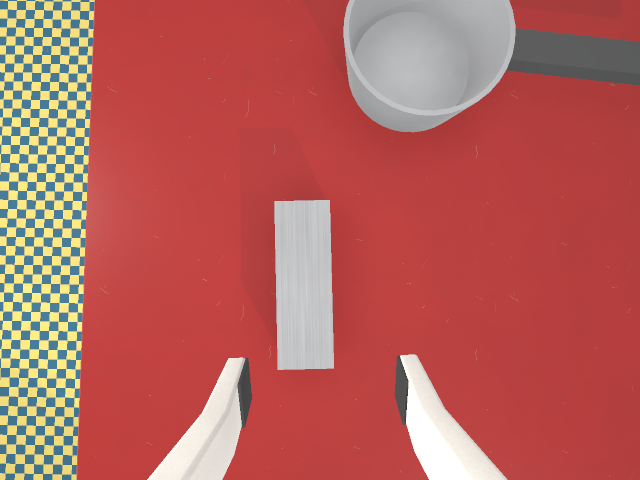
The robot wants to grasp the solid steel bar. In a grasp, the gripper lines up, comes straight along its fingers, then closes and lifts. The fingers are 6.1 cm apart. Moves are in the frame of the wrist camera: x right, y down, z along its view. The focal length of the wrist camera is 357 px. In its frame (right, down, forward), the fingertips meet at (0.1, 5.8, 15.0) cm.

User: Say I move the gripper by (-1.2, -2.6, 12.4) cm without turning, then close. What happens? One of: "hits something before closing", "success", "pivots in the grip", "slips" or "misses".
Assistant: success

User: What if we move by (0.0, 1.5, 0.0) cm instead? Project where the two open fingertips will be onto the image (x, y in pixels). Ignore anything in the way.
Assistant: (250, 414) and (395, 412)

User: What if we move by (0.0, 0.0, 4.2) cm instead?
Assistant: (265, 347) and (378, 345)

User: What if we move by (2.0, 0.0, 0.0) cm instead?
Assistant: (297, 378) and (442, 375)

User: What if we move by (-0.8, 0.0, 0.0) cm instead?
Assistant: (231, 378) and (376, 375)

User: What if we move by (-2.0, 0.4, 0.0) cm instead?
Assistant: (202, 387) and (347, 384)

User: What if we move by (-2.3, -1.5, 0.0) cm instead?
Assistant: (195, 342) and (340, 340)

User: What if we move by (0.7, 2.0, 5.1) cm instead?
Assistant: (279, 379) and (388, 377)

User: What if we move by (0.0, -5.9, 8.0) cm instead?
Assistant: (274, 238) and (369, 236)
